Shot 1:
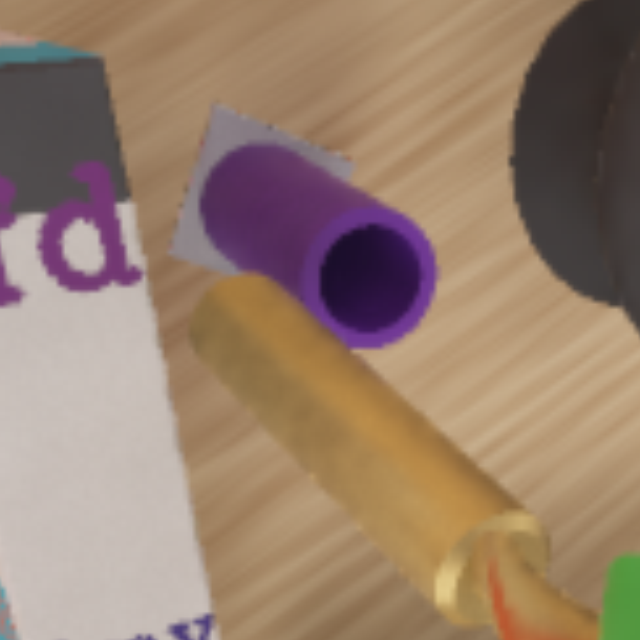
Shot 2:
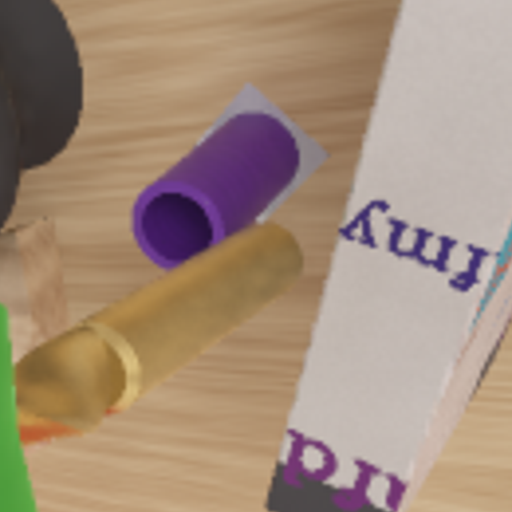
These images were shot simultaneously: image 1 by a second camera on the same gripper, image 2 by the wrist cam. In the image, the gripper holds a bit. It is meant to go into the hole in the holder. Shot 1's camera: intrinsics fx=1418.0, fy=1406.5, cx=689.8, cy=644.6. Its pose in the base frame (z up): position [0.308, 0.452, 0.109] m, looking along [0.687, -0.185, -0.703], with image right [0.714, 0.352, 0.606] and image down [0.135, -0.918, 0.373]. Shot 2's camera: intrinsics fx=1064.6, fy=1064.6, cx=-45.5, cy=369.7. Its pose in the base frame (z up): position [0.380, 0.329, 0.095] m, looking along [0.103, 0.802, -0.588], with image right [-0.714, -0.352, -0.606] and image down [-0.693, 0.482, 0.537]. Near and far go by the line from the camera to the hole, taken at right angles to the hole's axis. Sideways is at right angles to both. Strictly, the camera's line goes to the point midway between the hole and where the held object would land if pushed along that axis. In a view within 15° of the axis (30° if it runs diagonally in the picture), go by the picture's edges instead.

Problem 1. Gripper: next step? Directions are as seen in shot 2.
Tilt the bit's tail end 7.6° right and 5.8° away from the camera, pivoting on its leading end. Move the bit 14.0 mm left and 9.2 mm away from the camera. Then slide it straight in.
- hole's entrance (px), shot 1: (371, 279)
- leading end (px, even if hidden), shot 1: (238, 321)
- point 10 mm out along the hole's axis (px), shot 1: (408, 304)
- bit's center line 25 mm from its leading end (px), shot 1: (347, 427)
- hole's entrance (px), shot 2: (176, 228)
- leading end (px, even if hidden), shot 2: (268, 257)
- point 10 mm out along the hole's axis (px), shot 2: (149, 253)
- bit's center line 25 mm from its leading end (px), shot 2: (197, 303)
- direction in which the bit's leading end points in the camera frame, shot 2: [0.61, -0.34, 0.71]
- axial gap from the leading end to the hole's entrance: 1.9 mm
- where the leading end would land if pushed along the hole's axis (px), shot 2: (272, 252)
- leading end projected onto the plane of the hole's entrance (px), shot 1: (232, 316)

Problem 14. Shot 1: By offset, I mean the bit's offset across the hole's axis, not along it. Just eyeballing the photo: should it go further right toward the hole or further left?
It should go further right.
